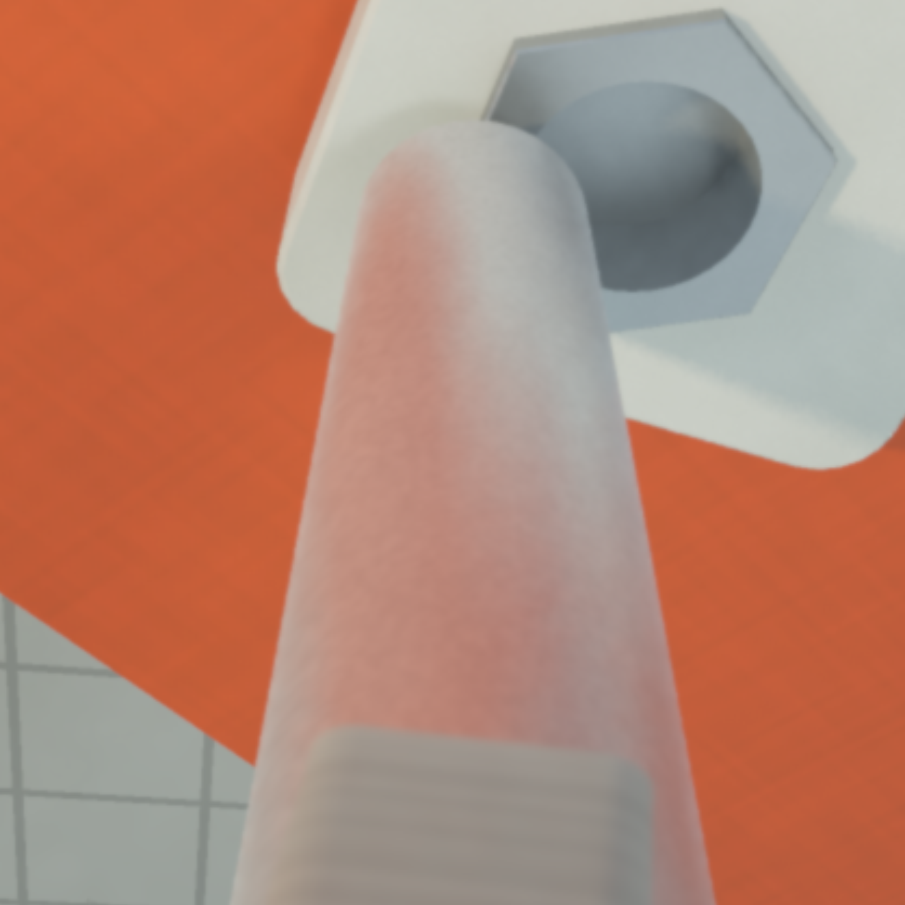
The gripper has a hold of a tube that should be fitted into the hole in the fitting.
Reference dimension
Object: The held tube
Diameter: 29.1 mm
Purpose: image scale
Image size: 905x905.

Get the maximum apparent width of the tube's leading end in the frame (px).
231 px
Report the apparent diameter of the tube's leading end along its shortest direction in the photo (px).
209 px
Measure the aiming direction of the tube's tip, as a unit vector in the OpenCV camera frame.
[-0.05, -0.39, 0.92]
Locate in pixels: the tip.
[472, 228]
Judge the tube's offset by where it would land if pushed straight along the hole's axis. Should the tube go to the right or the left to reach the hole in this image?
The right
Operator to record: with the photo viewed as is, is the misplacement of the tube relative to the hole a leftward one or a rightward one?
Leftward
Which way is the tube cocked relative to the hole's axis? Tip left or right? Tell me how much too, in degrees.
Left, 1°
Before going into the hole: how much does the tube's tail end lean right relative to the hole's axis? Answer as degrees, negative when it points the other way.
1
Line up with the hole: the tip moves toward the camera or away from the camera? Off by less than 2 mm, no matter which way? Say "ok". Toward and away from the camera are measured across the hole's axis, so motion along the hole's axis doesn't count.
Away
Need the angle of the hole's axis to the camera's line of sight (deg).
32°
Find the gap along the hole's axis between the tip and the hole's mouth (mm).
12.5 mm
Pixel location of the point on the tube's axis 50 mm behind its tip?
[473, 449]
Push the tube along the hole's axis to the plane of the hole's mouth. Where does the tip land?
[473, 178]
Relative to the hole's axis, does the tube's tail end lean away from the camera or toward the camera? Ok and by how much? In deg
Toward, 8°
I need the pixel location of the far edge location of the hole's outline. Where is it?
[645, 291]
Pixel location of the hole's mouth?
[640, 191]
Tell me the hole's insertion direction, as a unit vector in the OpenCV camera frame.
[-0.04, -0.51, 0.86]
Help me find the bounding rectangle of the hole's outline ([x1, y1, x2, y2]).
[517, 81, 762, 291]
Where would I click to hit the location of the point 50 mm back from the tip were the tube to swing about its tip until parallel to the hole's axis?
[471, 509]
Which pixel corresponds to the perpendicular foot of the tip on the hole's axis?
[649, 241]
